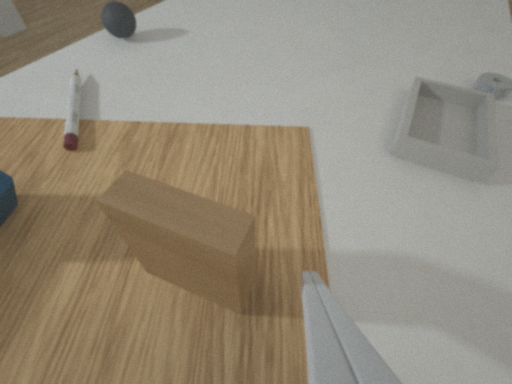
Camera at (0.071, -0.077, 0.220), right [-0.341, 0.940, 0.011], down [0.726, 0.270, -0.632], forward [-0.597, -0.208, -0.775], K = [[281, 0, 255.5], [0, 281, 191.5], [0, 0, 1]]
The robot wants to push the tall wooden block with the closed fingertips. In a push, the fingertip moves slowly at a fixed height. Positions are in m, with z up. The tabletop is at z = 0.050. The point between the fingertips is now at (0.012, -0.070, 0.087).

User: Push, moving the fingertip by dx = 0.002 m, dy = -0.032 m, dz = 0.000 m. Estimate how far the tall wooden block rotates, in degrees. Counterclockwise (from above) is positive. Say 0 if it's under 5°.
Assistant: 0

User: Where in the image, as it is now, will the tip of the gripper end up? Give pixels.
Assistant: (245, 262)

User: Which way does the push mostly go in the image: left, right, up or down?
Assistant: left

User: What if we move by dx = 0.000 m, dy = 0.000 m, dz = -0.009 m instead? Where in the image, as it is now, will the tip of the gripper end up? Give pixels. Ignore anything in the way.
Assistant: (305, 287)

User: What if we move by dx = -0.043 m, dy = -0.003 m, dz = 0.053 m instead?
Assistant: (342, 140)
